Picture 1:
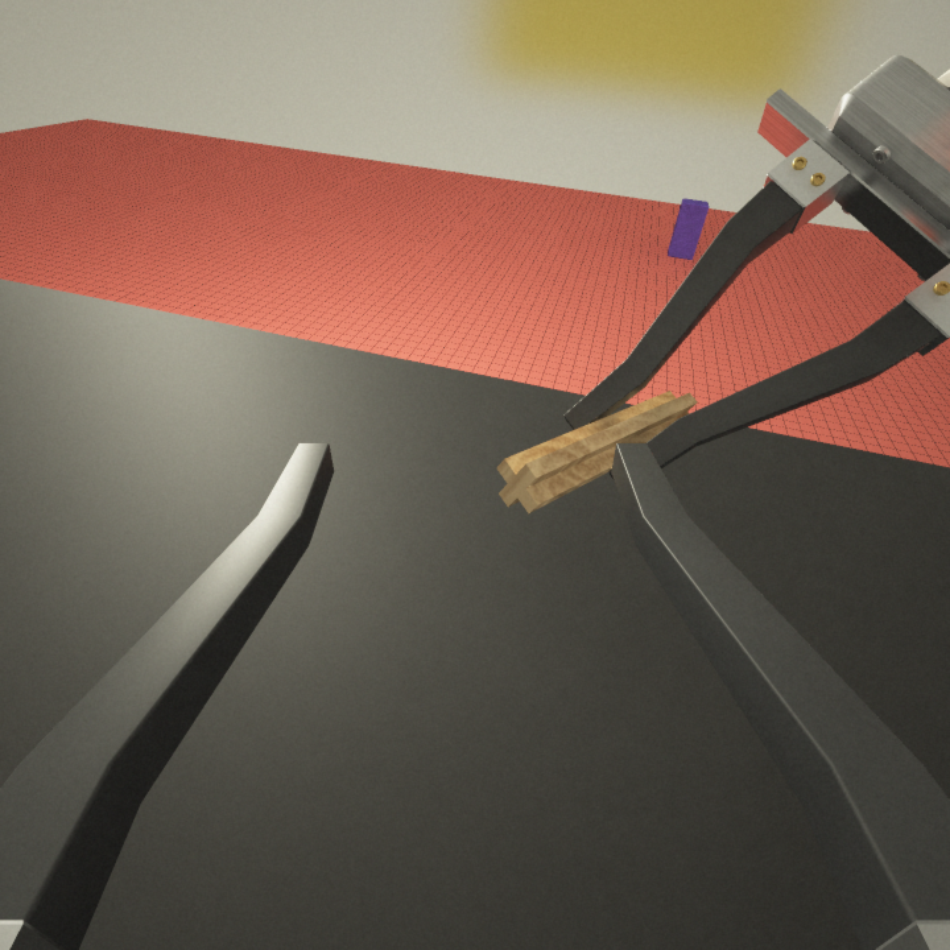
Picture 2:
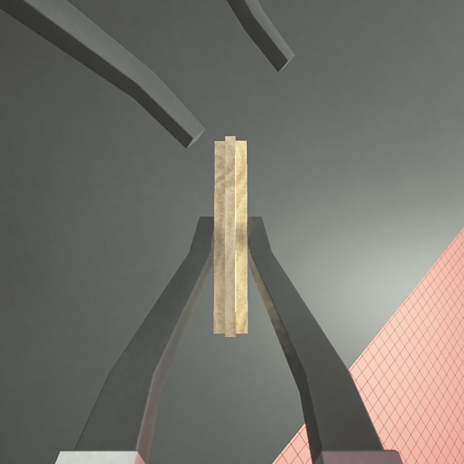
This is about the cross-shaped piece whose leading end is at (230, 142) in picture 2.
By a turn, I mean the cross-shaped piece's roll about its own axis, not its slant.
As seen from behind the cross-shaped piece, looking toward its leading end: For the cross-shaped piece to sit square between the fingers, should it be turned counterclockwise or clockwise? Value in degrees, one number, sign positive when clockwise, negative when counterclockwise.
2
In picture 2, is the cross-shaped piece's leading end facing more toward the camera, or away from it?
away
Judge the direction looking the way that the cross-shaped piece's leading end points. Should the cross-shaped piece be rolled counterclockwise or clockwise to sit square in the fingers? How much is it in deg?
clockwise, 2°
